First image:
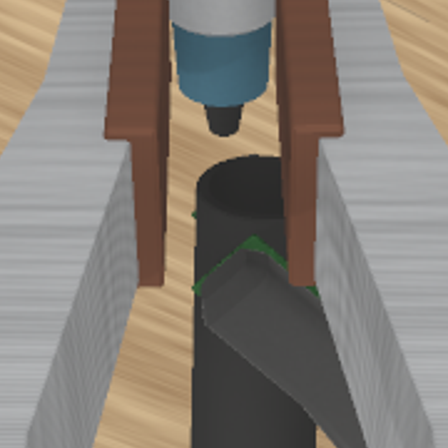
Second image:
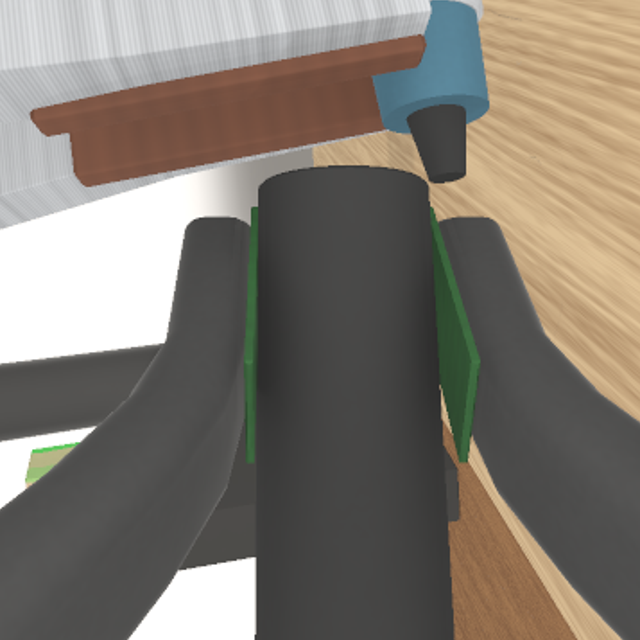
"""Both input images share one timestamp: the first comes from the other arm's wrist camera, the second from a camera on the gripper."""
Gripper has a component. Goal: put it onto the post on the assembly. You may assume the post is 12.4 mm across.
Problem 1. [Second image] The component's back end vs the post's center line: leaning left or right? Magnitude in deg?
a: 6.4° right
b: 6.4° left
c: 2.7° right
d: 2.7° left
b

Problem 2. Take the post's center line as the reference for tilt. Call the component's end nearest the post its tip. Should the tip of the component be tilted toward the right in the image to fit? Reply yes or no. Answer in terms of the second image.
no

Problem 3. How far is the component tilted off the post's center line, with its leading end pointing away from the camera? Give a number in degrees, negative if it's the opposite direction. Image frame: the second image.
-1.4

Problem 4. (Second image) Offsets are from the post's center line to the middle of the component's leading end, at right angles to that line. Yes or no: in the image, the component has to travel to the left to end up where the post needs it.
No

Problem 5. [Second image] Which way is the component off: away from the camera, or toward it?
toward

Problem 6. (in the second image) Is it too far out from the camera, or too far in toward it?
Too far in toward the camera, 6 mm.
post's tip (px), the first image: [224, 128]
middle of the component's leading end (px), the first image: [263, 186]
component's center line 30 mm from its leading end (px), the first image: [255, 391]
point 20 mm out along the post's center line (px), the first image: [226, 254]
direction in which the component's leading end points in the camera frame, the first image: [0.02, -0.92, -0.39]
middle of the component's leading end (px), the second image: [342, 186]
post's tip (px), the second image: [447, 177]
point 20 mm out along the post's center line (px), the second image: [484, 382]
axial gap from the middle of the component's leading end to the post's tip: 1 mm
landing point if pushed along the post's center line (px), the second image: [341, 176]
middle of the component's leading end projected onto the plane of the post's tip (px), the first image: [263, 178]

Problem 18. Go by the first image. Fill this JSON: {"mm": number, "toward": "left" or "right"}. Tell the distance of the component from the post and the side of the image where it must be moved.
{"mm": 5, "toward": "left"}

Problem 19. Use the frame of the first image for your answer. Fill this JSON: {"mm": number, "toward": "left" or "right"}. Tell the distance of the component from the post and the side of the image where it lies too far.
{"mm": 5, "toward": "right"}

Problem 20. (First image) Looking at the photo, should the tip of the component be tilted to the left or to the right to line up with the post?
To the left.

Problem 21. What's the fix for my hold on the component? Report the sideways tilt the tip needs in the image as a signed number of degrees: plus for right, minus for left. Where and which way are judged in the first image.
-2.3°

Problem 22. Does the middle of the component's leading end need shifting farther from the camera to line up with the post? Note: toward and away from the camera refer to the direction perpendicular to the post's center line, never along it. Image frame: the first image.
yes
